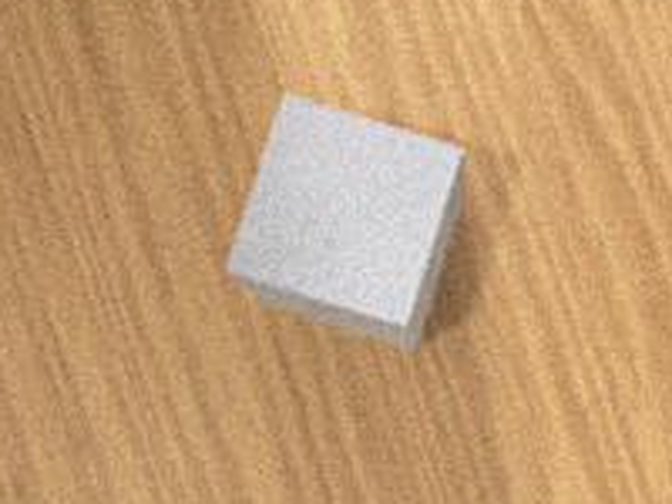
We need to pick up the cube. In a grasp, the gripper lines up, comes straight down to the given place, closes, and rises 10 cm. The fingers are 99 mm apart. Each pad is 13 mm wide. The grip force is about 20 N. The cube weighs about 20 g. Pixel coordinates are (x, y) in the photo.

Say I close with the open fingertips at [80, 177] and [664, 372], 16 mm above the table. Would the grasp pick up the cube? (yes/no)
yes
